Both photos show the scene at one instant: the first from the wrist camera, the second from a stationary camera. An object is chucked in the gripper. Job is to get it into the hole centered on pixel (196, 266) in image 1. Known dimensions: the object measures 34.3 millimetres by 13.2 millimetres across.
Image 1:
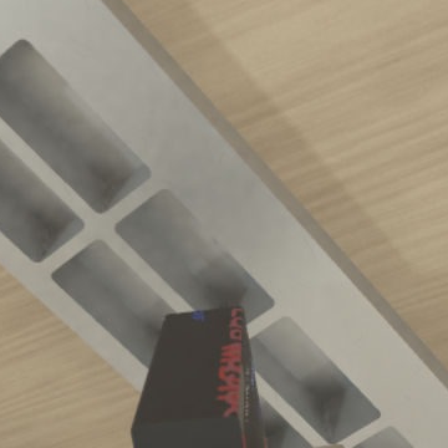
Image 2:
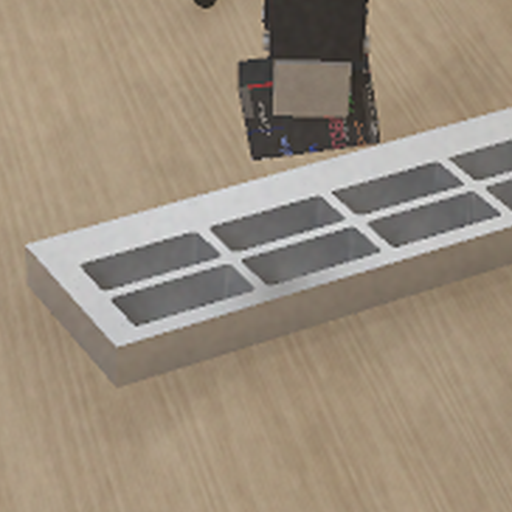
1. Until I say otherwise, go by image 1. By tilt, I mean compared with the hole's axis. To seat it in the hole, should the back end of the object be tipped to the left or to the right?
right
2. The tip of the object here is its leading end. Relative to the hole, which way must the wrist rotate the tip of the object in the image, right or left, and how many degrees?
Left, 4 degrees
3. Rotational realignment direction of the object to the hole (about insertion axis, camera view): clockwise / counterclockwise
counterclockwise
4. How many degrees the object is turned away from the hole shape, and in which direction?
30° clockwise
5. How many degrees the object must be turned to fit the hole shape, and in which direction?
30° counterclockwise
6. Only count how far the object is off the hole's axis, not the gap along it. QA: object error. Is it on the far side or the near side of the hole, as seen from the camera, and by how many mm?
Far side, 8.5 mm
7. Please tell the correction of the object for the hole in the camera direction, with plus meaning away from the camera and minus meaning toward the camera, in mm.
-8.5 mm
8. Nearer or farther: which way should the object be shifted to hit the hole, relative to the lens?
Nearer
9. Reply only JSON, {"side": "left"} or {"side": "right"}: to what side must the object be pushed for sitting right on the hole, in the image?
{"side": "left"}
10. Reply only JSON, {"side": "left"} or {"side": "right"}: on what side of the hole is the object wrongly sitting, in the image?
{"side": "right"}
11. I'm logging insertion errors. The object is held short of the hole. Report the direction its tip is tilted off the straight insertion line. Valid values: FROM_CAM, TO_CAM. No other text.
FROM_CAM
